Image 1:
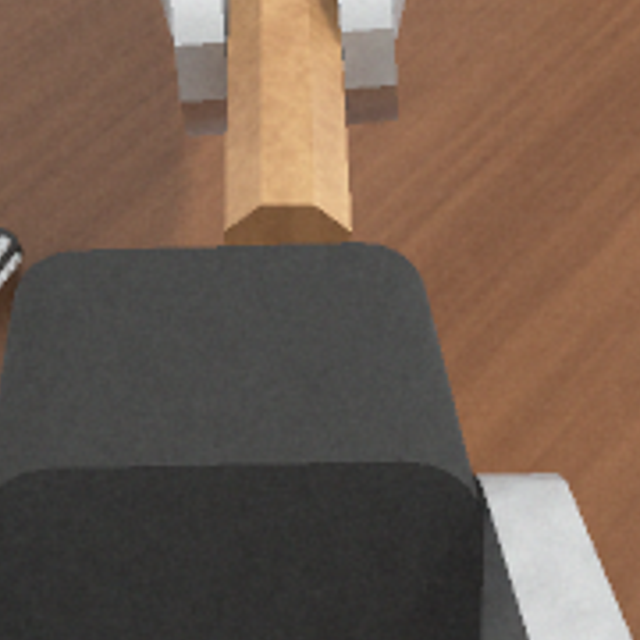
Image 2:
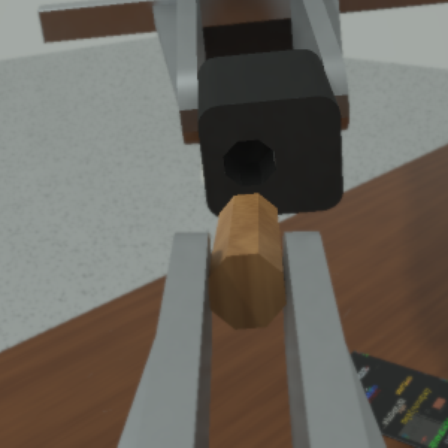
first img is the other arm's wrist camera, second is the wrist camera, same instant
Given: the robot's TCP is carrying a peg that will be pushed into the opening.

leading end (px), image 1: (287, 249)
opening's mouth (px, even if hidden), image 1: (286, 415)
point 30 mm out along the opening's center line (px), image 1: (267, 220)
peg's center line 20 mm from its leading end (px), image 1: (284, 87)
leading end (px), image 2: (249, 222)
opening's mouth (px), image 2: (249, 163)
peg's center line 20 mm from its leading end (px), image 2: (248, 259)
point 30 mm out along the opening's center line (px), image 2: (260, 252)
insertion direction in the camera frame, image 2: [0.01, -0.40, 0.92]
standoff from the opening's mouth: 22.6 mm
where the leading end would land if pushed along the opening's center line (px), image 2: (242, 159)
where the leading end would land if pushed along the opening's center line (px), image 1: (305, 401)

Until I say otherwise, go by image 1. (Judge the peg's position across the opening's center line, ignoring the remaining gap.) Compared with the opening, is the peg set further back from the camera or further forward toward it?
Further forward

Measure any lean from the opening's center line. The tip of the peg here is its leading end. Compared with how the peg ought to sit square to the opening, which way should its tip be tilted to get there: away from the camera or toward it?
Toward it

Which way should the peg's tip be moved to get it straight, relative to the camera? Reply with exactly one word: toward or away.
toward

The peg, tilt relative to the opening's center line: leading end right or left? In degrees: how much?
4° left

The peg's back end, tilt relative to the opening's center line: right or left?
right

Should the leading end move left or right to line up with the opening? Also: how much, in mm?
1.4 mm left

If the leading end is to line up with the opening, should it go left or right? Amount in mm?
1.4 mm left

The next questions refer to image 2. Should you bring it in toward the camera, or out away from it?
Out away from it

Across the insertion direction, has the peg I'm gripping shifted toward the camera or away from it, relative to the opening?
It has shifted toward the camera.
